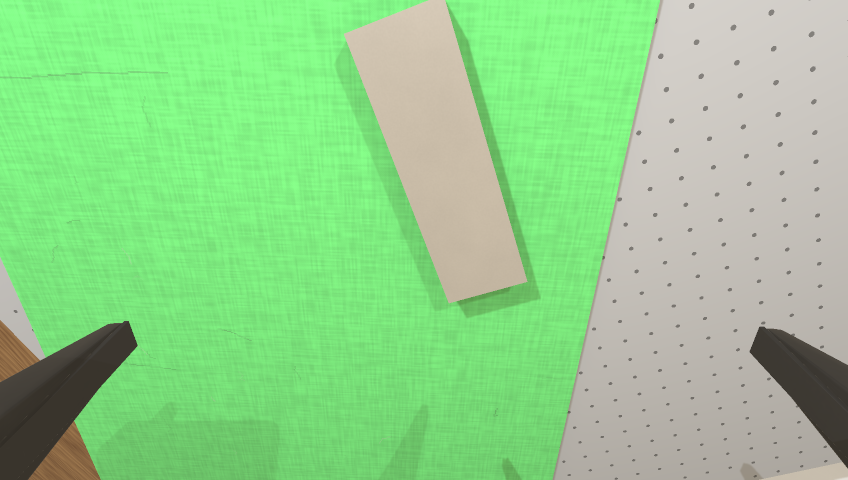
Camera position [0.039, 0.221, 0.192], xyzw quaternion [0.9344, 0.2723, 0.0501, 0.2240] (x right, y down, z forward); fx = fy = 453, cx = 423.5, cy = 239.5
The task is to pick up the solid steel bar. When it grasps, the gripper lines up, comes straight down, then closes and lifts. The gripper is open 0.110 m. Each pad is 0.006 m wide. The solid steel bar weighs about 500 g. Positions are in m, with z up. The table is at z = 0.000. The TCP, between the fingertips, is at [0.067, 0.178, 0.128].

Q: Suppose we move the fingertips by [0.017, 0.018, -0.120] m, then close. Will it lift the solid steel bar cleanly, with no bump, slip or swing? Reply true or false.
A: true

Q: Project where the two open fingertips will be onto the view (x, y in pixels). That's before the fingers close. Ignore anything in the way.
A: [363, 138] and [634, 137]
